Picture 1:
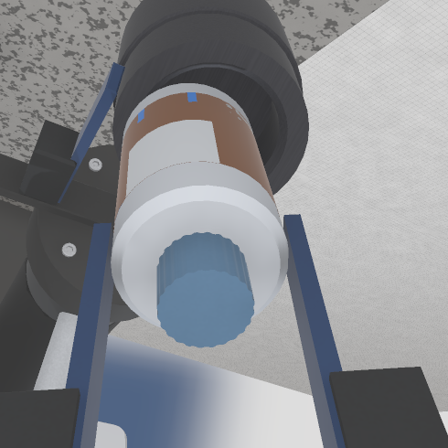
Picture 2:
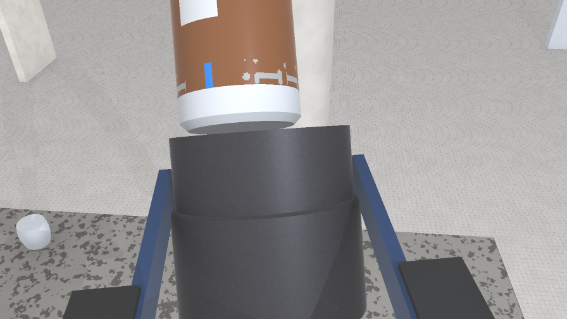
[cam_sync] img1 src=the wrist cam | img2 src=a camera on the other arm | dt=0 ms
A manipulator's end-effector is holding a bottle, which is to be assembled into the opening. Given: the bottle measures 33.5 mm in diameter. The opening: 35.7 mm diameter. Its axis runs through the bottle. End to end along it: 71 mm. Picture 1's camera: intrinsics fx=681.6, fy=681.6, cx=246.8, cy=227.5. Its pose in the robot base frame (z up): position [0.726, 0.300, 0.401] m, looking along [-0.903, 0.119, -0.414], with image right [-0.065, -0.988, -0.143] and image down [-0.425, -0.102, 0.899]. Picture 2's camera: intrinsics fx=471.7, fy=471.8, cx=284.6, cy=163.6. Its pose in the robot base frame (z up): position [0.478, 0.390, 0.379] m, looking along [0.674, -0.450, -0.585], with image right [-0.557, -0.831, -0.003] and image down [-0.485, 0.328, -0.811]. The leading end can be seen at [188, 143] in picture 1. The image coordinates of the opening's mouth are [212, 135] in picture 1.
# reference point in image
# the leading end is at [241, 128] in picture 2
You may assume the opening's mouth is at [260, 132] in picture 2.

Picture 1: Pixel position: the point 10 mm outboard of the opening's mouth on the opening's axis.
[213, 153]
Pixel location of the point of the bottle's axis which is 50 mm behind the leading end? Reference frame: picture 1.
[199, 245]
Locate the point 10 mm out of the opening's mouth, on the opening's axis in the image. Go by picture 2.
[257, 97]
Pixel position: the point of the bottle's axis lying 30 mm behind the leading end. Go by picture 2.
[233, 21]
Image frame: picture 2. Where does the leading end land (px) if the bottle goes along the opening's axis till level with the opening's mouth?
[242, 133]
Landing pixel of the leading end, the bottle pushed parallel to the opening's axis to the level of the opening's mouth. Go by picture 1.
[188, 140]
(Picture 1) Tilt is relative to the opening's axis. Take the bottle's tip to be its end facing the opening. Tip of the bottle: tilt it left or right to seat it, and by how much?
Right by 2°
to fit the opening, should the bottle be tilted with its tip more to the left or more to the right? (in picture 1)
right
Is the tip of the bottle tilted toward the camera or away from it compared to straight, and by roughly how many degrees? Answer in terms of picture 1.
Away from the camera, 4°
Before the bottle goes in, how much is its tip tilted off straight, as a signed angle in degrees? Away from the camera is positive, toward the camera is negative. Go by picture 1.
+4°
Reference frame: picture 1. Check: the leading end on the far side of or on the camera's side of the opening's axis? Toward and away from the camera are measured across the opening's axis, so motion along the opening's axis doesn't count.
far side
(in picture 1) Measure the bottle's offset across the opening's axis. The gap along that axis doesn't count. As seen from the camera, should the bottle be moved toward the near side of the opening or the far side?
near
